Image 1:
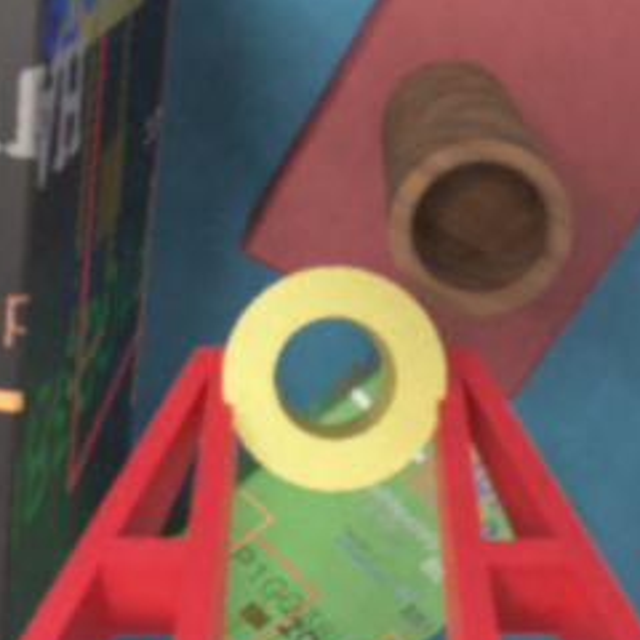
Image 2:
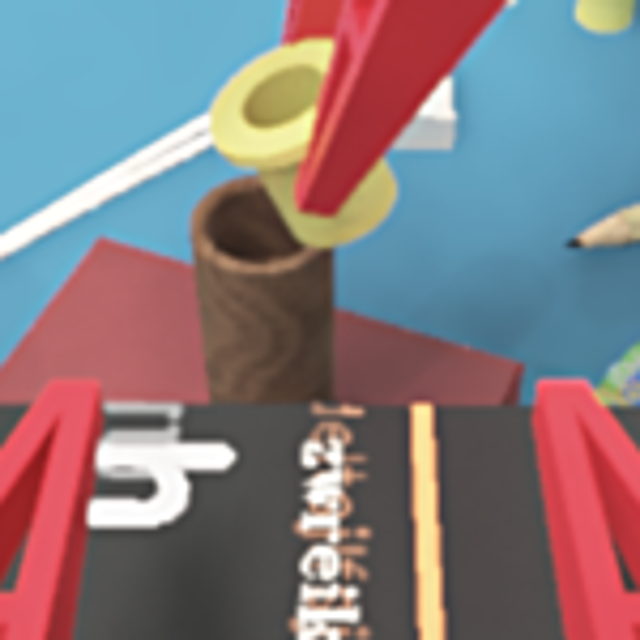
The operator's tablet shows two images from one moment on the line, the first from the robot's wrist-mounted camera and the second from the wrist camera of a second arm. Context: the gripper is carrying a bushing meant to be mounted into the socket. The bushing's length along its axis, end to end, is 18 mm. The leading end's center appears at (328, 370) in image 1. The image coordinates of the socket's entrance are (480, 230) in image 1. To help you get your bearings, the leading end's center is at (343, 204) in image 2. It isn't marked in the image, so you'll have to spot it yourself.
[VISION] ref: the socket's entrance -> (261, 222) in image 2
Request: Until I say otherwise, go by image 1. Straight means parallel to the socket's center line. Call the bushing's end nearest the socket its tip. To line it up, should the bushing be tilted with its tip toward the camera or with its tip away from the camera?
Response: Tilt it 22° with its tip toward the camera.
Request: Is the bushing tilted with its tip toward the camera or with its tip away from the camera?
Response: It's tilted 22° with its tip away from the camera.
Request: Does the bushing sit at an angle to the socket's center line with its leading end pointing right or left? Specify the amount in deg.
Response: Left, 5 degrees
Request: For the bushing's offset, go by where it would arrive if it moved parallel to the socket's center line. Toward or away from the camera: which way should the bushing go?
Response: Toward the camera
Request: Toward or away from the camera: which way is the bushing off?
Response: Away from the camera
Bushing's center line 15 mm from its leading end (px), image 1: (333, 376)
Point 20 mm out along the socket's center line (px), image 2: (254, 107)
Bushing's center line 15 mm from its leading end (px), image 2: (293, 114)
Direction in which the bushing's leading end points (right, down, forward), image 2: [0.39, 0.62, 0.68]
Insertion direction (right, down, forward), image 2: [0.02, 0.67, 0.74]
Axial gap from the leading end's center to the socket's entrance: 17.0 mm
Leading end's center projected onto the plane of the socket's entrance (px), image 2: (343, 299)
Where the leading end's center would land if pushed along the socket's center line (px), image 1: (332, 307)
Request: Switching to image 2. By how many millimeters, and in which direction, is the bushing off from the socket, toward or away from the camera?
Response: 15.2 mm toward the camera
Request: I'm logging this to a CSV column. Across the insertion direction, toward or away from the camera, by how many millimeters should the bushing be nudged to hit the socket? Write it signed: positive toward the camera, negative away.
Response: -15.2
